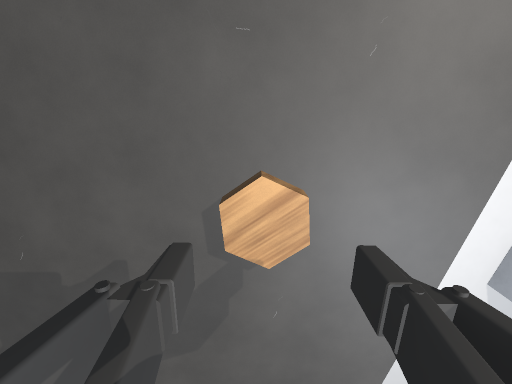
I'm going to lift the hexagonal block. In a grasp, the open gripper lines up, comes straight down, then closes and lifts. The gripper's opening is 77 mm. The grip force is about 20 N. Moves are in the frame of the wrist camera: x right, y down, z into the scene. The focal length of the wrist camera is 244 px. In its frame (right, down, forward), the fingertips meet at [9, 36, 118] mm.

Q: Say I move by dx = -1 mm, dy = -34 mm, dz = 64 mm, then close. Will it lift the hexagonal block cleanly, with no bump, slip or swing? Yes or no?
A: Yes
